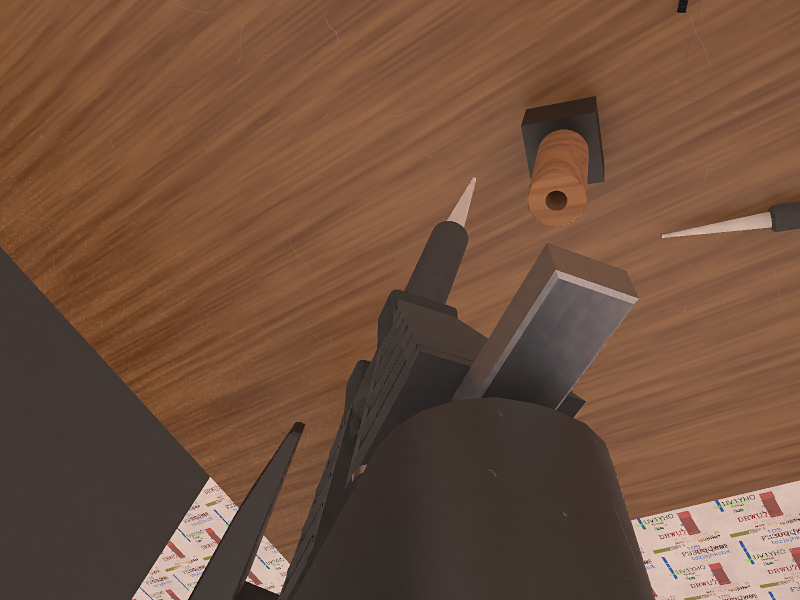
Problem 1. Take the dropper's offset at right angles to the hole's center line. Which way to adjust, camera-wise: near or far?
Far.
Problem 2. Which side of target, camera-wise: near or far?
Near.
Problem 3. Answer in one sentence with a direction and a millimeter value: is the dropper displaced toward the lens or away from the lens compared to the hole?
It is displaced 1.0 mm toward the lens.
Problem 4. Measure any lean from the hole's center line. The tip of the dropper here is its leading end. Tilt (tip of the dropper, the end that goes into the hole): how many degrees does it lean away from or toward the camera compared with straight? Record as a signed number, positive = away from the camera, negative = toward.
-1.9°
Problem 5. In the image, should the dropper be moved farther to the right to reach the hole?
Yes
